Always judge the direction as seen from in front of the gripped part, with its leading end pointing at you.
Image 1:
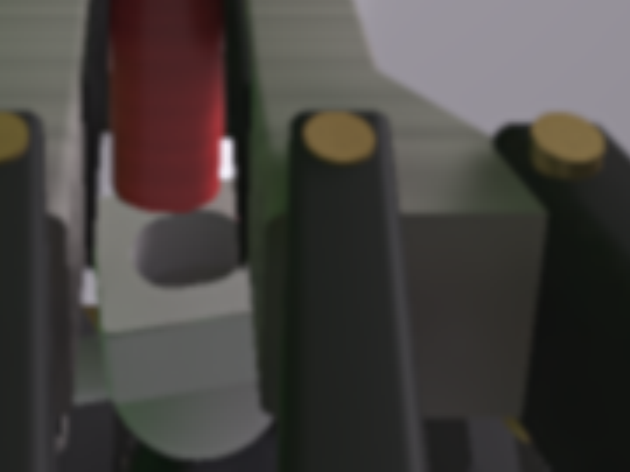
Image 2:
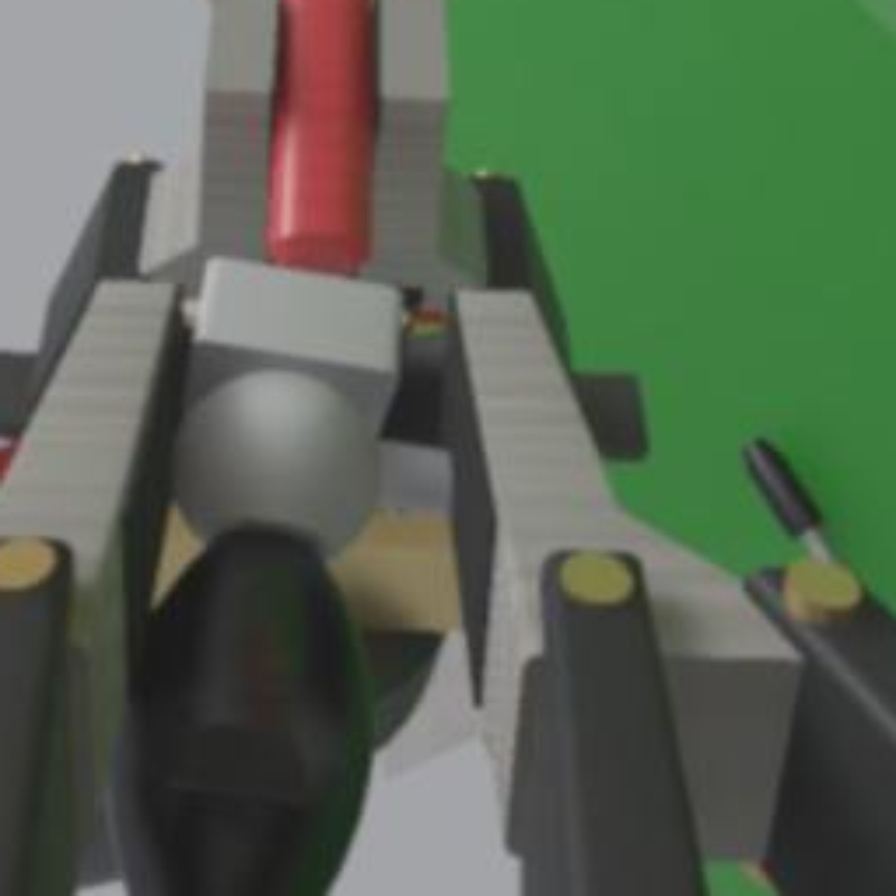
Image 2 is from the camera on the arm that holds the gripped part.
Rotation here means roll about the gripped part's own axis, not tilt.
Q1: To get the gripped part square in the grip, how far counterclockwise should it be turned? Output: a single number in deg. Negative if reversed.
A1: -8.2
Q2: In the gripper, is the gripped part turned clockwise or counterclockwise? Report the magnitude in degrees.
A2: counterclockwise, 8.2°
